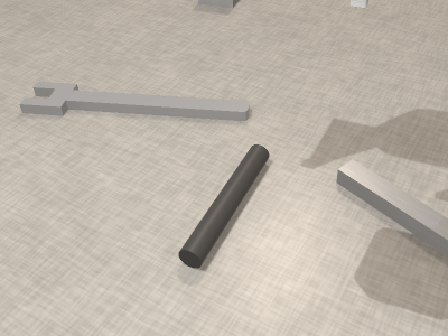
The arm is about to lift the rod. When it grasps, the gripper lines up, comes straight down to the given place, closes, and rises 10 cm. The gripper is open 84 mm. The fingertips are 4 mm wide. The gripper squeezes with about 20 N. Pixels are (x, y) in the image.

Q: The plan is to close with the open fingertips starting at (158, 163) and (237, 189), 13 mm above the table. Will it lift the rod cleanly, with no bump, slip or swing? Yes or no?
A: No
